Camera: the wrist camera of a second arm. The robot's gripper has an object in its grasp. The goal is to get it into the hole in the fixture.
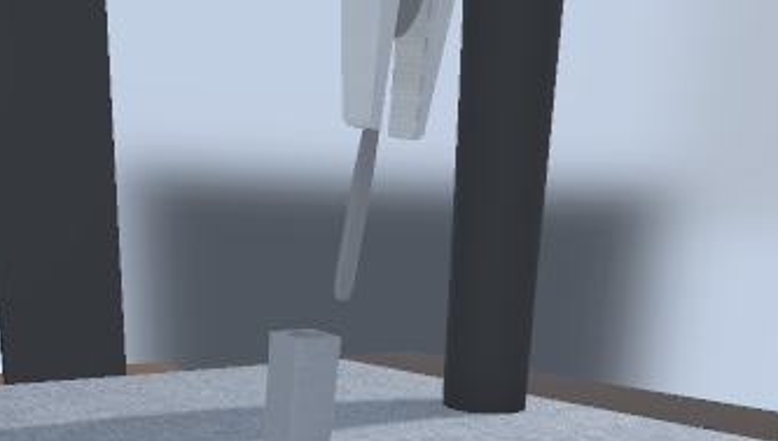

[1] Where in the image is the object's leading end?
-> (341, 299)
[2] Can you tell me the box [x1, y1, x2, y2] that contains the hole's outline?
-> [287, 331, 324, 337]
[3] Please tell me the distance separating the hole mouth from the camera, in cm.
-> 28.6 cm
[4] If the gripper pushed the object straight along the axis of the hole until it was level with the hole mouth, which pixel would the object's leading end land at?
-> (337, 341)
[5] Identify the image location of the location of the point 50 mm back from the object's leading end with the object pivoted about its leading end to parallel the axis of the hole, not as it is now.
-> (356, 149)
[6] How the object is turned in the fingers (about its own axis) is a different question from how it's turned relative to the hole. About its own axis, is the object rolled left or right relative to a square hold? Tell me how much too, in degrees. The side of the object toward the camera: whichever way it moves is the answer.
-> Unclear from this view: somewhere between 39.0 deg left and 7.0 deg right. I'd look again from closer, or from another side.
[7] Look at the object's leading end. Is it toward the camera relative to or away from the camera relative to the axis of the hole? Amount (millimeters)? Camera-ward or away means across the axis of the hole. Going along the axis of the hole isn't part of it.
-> Hard to tell from this view: somewhere between 14 mm toward and 6 mm away. I'd look again from closer, or from another side.
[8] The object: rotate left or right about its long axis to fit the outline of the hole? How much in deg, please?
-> Hard to tell from this view: probably between 12.0 deg left and 34.0 deg right. I'd look again from closer, or from another side.
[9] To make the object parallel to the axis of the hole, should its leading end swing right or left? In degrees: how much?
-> right, 4.6 deg
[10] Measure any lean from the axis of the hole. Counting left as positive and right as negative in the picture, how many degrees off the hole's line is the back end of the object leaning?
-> -4.6°
